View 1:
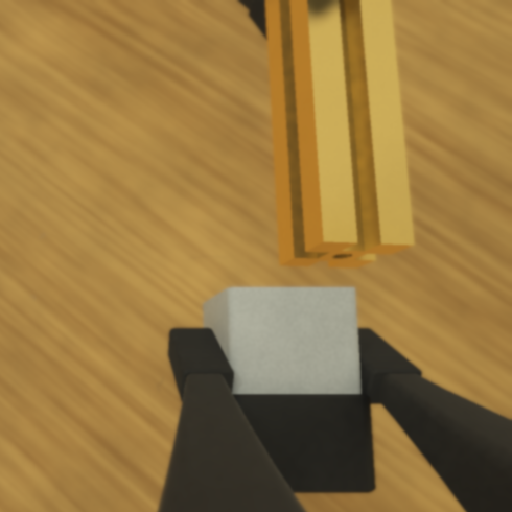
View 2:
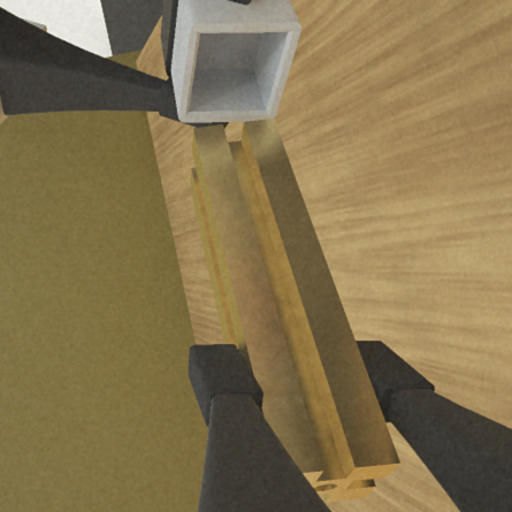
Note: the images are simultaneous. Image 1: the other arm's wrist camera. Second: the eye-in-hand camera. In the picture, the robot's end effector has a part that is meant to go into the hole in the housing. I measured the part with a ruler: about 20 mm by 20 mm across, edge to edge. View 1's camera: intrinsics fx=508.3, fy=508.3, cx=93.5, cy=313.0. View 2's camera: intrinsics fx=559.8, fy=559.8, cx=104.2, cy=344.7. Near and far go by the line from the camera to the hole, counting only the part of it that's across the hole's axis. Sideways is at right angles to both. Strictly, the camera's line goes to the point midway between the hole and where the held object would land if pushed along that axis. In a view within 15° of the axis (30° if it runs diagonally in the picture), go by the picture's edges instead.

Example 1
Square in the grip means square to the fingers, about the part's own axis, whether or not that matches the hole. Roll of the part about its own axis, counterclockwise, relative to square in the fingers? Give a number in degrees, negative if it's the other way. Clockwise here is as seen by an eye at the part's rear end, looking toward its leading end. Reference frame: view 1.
+5
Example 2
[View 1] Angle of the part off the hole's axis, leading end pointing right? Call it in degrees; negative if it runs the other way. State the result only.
+1
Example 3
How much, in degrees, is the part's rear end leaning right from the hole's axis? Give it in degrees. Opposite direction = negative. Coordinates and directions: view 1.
-1
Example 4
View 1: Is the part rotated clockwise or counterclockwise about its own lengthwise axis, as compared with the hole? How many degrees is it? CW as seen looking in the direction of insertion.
5 deg counterclockwise
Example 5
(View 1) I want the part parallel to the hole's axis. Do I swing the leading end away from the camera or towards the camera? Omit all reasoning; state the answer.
away
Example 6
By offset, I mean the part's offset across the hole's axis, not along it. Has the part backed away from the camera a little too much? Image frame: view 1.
Yes
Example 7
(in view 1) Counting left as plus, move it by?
15 mm
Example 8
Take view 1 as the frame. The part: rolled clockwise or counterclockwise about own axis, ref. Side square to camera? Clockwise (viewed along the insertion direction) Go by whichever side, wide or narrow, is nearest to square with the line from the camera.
counterclockwise
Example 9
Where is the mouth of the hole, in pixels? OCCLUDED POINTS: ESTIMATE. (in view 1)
(271, 296)
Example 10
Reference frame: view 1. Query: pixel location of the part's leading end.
(341, 256)
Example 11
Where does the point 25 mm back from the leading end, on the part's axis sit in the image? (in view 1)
(334, 152)
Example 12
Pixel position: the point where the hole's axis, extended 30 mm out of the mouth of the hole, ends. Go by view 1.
(266, 168)
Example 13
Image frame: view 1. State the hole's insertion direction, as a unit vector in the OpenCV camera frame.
[0.00, 0.99, -0.11]
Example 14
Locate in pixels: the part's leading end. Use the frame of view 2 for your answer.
(229, 155)
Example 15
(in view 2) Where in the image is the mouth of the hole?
(235, 76)
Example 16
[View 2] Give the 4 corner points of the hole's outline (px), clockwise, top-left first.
(200, 35), (288, 34), (266, 112), (189, 113)
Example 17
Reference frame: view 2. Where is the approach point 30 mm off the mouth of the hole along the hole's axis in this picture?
(257, 157)
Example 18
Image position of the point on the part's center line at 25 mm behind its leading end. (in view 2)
(249, 224)
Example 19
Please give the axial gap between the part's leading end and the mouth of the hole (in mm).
9
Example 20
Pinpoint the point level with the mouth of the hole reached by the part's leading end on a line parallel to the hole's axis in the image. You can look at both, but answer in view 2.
(224, 132)
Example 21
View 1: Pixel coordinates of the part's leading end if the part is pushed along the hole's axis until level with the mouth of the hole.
(344, 296)
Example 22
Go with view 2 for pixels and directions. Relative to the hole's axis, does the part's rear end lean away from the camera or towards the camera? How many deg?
1 deg away
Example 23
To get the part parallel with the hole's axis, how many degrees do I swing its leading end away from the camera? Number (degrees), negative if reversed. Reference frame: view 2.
+1
